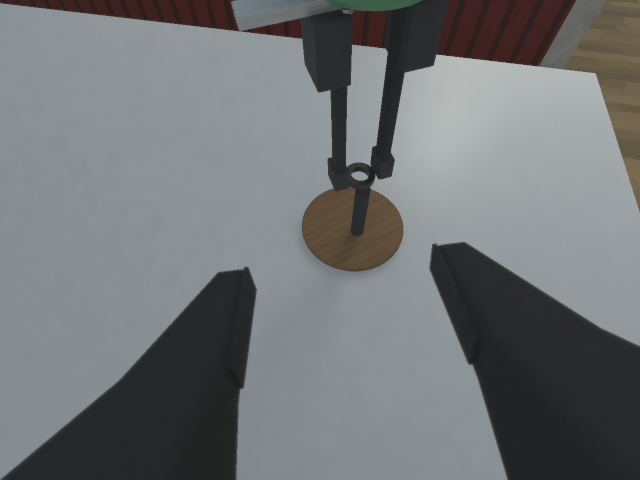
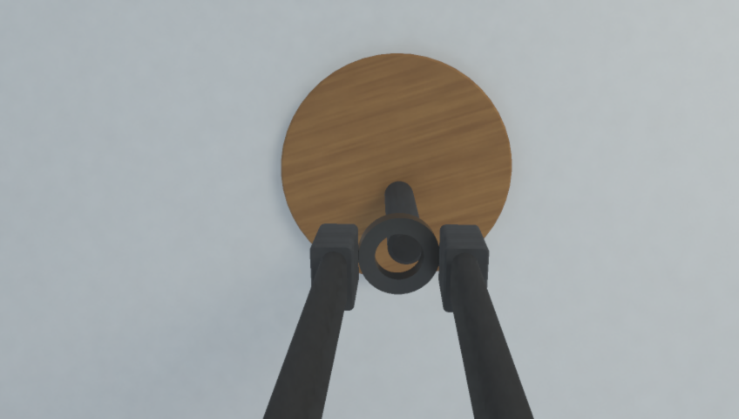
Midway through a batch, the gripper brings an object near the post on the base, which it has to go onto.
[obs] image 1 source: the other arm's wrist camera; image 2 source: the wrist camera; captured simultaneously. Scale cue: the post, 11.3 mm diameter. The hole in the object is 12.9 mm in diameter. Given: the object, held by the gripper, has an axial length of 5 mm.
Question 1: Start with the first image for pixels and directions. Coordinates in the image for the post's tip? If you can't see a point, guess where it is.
x=363, y=188

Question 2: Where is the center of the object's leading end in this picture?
x=359, y=178

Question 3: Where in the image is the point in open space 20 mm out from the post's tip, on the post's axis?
x=366, y=168

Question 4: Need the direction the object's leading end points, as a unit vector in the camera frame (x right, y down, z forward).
[-0.03, 0.53, 0.84]

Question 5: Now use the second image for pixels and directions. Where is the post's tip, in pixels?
x=406, y=248

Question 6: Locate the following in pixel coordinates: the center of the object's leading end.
x=397, y=250

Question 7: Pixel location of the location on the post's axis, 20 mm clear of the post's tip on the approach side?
x=411, y=277

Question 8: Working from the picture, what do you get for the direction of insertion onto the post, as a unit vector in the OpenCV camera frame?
[0.01, -0.28, 0.96]

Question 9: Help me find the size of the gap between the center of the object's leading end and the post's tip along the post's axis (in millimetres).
8.7 mm

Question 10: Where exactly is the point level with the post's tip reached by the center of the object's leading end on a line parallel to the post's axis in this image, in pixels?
x=396, y=239

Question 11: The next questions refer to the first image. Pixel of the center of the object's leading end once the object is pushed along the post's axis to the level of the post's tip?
x=358, y=186

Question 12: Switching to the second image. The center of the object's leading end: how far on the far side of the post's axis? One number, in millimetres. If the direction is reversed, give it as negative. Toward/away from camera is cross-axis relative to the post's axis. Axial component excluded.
-3.1

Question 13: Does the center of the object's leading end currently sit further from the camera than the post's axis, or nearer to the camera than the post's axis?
Nearer

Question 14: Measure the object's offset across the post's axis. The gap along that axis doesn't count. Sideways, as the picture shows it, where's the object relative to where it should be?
Too far left

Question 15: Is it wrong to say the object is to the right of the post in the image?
Yes
